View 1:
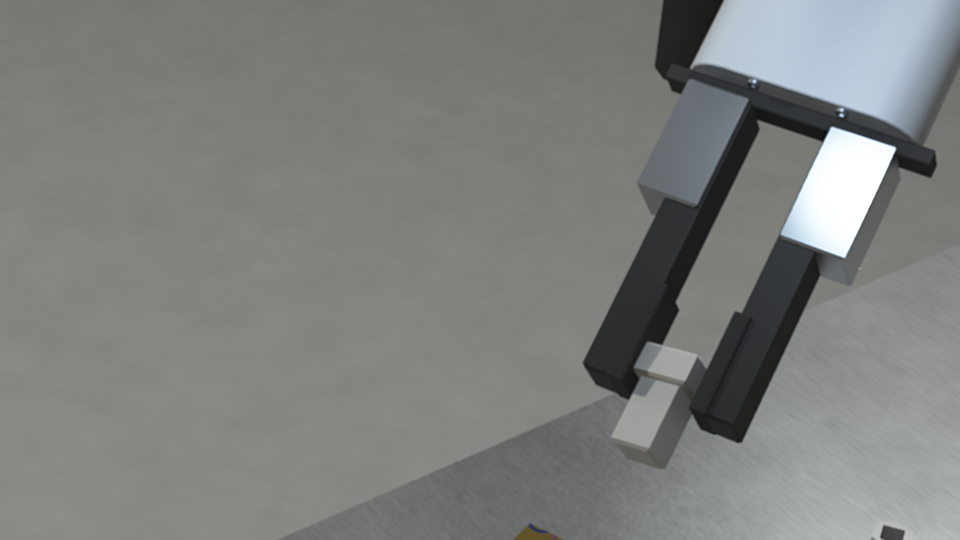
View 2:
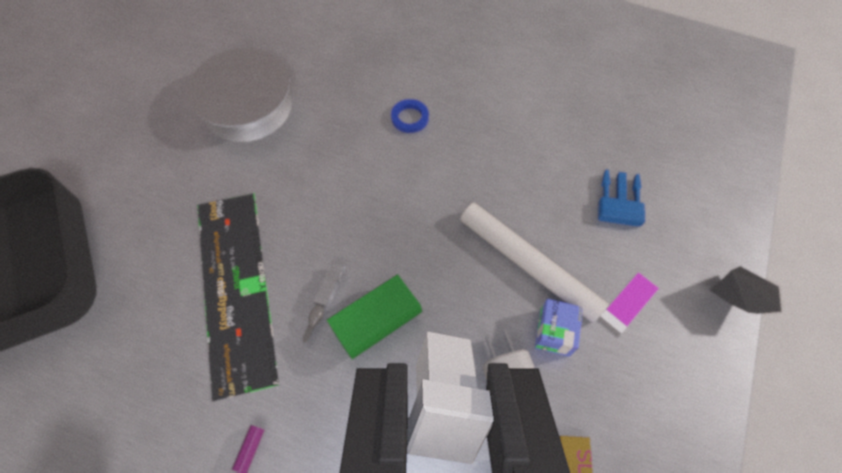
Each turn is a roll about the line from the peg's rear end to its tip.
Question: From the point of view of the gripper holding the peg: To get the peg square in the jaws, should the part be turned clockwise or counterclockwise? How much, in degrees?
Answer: counterclockwise, 14.9 degrees
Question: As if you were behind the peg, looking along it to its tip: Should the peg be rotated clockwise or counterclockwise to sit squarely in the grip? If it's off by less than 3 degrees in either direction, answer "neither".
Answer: counterclockwise
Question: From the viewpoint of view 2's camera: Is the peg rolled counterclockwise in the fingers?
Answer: no
